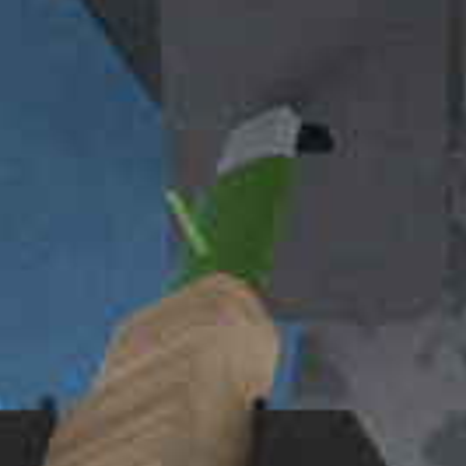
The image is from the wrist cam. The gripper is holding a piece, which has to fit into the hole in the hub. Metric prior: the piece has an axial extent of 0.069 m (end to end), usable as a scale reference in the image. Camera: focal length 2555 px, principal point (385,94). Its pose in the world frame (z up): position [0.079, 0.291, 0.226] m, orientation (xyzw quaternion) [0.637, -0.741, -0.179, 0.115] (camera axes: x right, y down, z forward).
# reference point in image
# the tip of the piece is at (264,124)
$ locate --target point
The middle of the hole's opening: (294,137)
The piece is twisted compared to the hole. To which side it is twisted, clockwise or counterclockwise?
Counterclockwise

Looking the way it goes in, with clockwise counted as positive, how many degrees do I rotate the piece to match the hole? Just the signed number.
+29

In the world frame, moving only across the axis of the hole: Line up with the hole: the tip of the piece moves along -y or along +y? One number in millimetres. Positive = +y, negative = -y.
-1.5

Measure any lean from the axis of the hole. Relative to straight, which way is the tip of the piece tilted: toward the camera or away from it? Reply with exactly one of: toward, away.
away

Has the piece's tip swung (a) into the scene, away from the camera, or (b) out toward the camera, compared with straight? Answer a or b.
a

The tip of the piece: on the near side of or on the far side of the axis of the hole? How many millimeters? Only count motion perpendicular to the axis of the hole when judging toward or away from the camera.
Near side, 1.2 mm

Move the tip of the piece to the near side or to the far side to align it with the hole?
Far side

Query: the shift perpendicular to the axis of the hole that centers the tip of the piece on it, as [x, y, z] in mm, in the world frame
[-1.9, -1.5, 0.0]

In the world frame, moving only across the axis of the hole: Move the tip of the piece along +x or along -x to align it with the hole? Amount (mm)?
-x, 1.9 mm

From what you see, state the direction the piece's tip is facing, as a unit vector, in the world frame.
[-0.15, 0.04, -0.99]
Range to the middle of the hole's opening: 16.7 cm
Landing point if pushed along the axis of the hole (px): (266,113)
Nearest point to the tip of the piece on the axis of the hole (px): (292,148)
